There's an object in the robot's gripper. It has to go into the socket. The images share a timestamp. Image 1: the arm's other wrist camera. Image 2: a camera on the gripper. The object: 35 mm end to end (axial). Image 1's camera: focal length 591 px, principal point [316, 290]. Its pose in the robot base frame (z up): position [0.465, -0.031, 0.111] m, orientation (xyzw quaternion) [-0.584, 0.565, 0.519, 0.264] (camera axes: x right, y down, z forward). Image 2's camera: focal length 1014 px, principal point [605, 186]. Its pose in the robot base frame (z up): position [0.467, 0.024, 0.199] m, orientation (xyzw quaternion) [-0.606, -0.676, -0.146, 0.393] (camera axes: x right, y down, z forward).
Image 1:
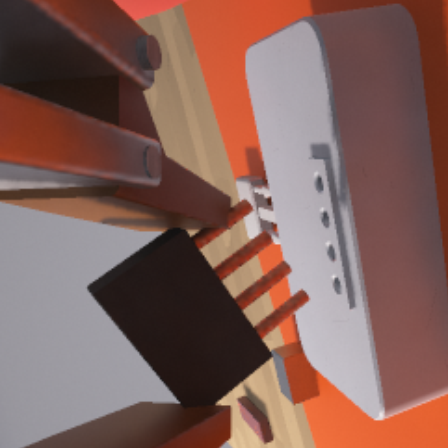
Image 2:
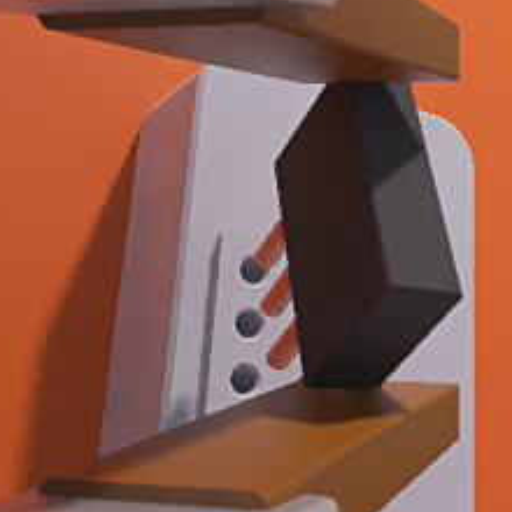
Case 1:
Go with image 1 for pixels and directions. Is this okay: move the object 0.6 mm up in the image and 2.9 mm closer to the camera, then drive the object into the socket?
No. That move goes the wrong way. Tilt the object's back end 21.0° up in the image, pivoting on its leading end. Shift the object 0.6 mm up in the image and 2.9 mm farther from the camera. Then push it straight in.
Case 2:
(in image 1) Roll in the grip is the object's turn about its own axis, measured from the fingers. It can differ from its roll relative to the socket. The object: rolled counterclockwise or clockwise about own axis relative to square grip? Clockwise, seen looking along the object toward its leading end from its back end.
Clockwise
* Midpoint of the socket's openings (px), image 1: [327, 235]
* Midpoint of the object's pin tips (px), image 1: [278, 251]
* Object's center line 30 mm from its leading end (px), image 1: [163, 338]
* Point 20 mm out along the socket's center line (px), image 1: [244, 258]
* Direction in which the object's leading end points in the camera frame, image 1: [0.75, -0.60, 0.27]
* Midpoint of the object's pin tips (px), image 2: [274, 333]
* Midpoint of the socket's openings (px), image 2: [247, 352]
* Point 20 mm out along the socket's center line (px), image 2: [321, 325]
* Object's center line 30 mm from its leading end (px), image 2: [379, 197]
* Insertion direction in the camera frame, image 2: [-0.71, 0.28, 0.65]
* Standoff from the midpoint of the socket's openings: 13.1 mm
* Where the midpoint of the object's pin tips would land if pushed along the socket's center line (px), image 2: [227, 350]
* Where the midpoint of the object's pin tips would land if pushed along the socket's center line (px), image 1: [333, 236]
